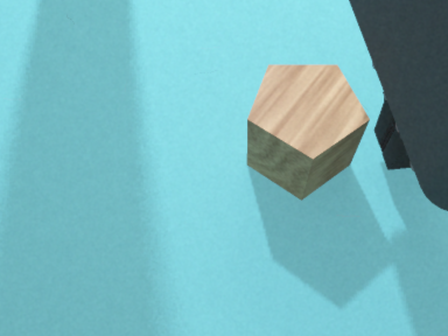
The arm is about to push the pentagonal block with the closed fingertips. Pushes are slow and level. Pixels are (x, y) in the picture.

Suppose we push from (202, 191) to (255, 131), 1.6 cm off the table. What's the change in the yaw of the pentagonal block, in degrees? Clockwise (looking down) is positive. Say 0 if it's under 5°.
36
